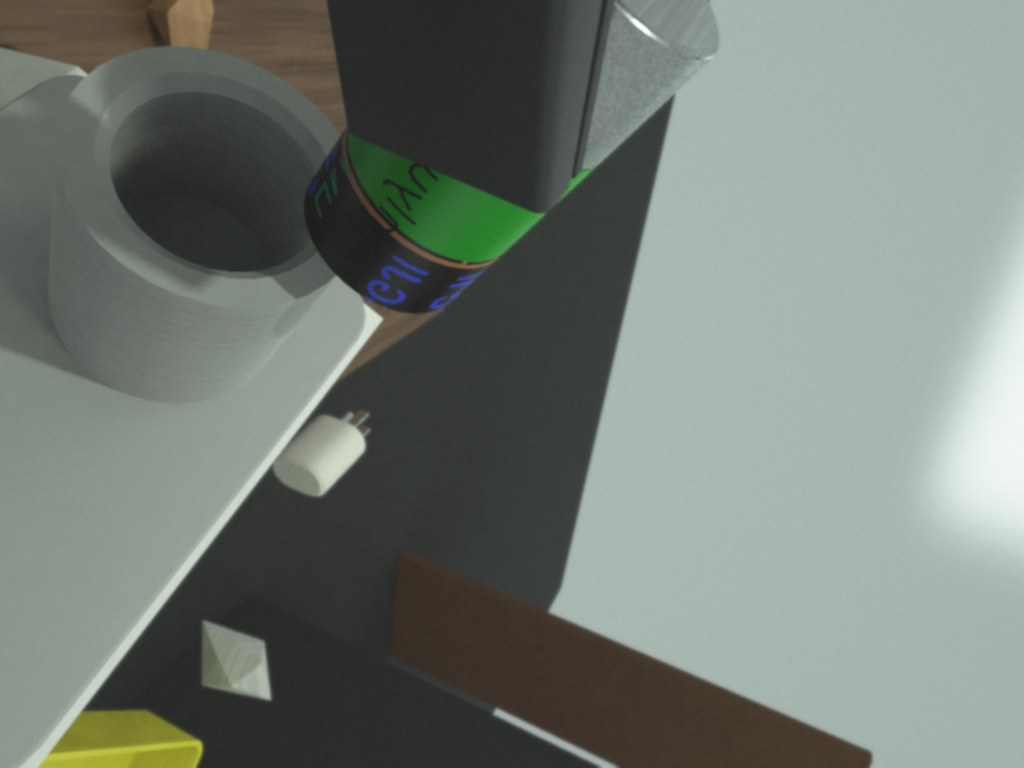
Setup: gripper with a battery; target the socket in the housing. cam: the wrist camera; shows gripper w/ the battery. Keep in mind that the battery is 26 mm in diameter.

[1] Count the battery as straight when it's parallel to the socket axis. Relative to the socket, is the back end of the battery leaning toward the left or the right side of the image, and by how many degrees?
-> Toward the right side, 2 degrees

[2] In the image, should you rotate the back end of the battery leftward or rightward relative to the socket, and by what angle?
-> Leftward, 2°

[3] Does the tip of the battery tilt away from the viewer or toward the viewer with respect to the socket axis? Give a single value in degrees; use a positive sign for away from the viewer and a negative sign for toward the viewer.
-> -10

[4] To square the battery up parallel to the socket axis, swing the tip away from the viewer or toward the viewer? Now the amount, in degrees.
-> away, 10 degrees

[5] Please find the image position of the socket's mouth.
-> (226, 173)

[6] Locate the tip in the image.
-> (388, 236)

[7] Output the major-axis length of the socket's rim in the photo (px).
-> 226 px

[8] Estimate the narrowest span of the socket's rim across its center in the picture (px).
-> 168 px

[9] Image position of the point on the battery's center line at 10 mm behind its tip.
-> (423, 195)

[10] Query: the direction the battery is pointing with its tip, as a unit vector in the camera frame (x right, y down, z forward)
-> [-0.60, 0.42, 0.68]

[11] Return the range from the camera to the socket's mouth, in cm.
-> 11.3 cm

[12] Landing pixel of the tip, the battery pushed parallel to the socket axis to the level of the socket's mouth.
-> (371, 256)
